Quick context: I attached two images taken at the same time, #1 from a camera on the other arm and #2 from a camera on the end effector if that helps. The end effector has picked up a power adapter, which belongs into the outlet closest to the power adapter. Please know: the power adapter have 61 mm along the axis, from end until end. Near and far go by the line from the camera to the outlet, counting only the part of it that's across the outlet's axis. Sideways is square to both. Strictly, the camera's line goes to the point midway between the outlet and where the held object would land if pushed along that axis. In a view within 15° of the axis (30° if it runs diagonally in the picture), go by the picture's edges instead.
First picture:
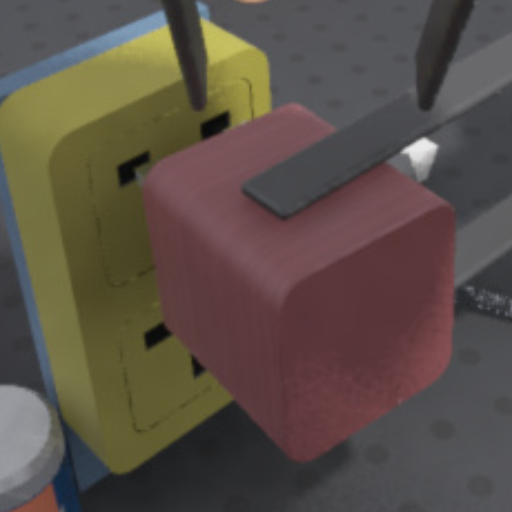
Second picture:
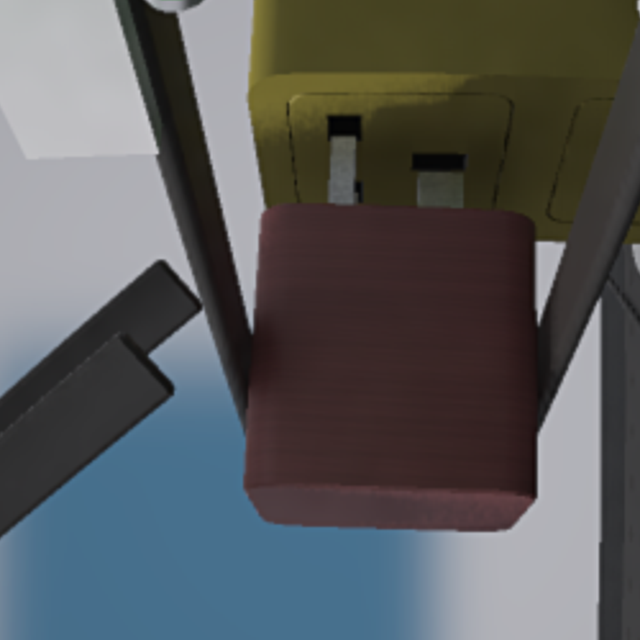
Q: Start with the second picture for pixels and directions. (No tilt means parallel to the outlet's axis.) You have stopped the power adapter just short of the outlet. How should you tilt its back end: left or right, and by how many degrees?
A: Right, 2.1°
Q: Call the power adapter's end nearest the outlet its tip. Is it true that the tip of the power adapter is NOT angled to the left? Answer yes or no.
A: yes
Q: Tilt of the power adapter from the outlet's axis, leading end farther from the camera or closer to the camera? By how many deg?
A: 5.3° closer
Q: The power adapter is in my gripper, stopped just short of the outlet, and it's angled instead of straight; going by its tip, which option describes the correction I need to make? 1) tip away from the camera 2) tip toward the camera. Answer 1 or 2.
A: 1
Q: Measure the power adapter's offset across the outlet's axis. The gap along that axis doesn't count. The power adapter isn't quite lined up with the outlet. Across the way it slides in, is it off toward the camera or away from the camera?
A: toward
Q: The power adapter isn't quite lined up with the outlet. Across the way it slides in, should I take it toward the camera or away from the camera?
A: away
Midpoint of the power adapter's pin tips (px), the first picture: (196, 185)
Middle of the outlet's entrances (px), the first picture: (180, 182)
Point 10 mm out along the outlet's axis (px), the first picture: (208, 202)
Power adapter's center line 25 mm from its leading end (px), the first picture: (261, 240)
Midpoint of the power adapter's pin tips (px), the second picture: (398, 173)
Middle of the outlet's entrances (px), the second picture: (398, 161)
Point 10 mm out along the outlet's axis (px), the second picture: (399, 209)
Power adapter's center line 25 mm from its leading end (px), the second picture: (394, 304)
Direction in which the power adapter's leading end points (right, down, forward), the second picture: [0.03, -0.98, 0.22]
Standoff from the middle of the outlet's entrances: 3.6 mm
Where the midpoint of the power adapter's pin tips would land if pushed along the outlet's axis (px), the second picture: (398, 156)
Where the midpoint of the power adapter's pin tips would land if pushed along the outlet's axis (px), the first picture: (187, 178)
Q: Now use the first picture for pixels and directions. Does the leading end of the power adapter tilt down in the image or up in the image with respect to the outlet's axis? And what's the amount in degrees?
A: 3.2° up
